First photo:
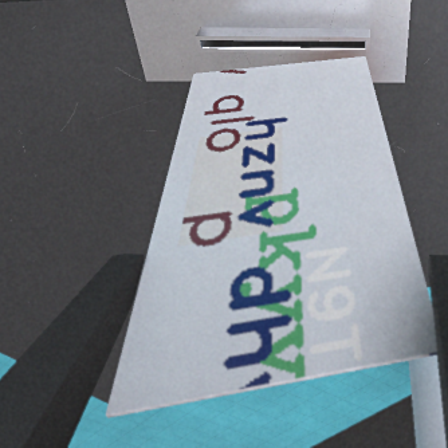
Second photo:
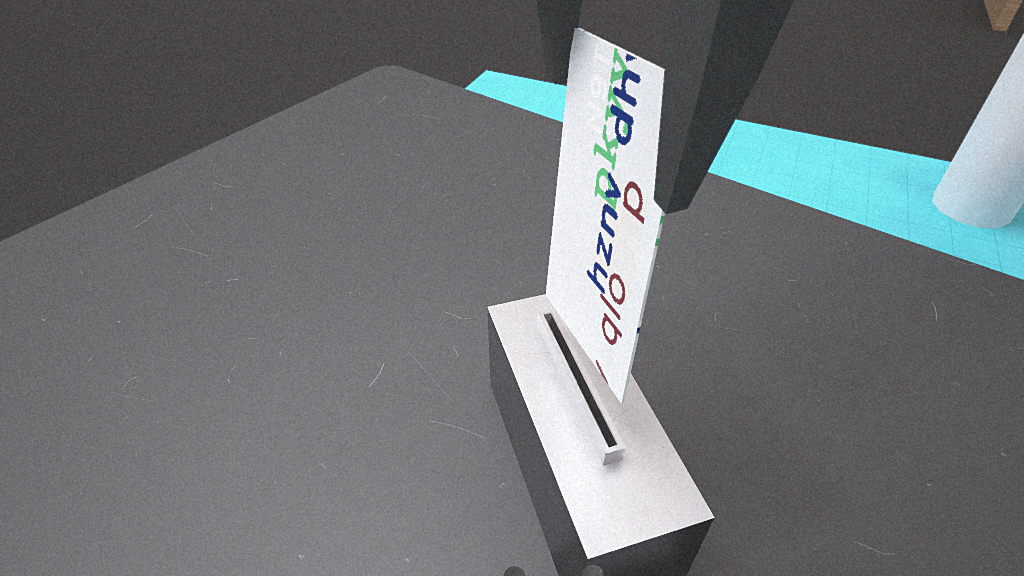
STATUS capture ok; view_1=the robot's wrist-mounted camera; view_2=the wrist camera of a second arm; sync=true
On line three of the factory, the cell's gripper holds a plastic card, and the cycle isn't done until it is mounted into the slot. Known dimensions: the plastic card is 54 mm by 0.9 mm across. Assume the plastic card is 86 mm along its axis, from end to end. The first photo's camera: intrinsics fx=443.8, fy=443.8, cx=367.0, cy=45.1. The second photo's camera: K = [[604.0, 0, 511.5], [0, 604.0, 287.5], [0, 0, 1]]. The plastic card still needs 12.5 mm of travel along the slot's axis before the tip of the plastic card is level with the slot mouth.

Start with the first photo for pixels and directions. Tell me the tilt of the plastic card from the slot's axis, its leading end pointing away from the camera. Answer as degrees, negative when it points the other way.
-3
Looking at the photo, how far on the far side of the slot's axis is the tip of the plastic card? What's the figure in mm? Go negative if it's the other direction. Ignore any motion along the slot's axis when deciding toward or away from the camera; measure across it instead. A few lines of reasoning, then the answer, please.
The first photo: leading end at [281, 65], slot at [283, 44]
The second photo: leading end at [580, 343], slot at [577, 372]
Let g be the gap along the axis, d the offset away from the first photo's camera, and s the offset to the right in the first photo
s ≈ 1.3 mm
In the first photo it looks 6.5 mm out along the axis: 0.5 g + 0.87 d - 0.01 s = 6.5
In the second photo it looks 0.0 mm across the axis (right is positive): 0.99 d - 0.16 s = 0.0
Solving: g = 12.7 mm, d = 0.2 mm
=> 0.2
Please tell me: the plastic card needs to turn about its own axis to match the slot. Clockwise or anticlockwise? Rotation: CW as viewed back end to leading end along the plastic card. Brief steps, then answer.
Across its leading end, its midline runs from [198, 73] to [361, 57]
Matched to the slot, that would run from [198, 71] to [361, 59]
So it's rolled about 2° anticlockwise
=> Clockwise
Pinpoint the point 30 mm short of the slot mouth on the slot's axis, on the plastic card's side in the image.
[268, 95]
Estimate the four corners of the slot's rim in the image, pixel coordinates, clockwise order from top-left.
[200, 40], [365, 42], [364, 48], [202, 47]
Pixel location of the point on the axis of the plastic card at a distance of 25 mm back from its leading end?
[282, 120]
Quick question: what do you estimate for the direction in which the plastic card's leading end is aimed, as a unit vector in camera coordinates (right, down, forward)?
[-0.16, -0.56, 0.81]
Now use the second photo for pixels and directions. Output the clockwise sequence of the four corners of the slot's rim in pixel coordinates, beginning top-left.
[543, 313], [551, 312], [617, 444], [608, 446]
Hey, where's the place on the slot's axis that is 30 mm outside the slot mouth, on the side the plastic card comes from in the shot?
[584, 306]
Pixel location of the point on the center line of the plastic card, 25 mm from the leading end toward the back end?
[590, 275]
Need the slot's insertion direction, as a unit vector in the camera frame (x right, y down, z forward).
[0.00, 0.73, 0.68]
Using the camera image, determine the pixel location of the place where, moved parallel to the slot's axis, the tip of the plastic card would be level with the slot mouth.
[577, 369]
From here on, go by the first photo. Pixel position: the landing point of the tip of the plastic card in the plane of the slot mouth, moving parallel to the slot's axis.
[287, 46]
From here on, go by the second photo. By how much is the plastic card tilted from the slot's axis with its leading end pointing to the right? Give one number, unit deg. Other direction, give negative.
-1
